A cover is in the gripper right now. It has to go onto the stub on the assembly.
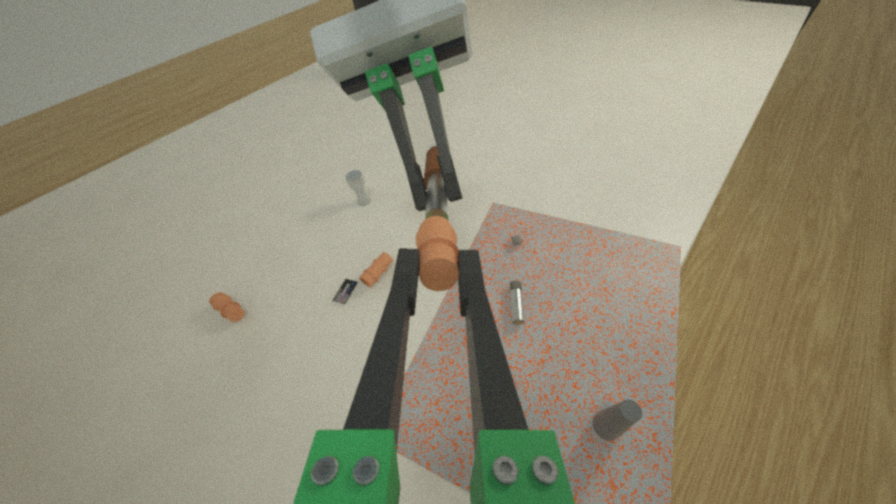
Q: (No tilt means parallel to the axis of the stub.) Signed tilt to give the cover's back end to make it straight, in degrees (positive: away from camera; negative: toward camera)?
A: +5°
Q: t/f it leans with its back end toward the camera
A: true
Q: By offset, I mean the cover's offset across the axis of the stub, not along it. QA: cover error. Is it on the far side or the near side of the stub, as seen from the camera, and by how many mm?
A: Near side, 2.3 mm
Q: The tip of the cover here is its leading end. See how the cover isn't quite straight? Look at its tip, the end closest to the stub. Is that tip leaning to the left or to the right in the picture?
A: Left
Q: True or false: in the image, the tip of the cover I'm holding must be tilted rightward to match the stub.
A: True
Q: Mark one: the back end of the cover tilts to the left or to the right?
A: right
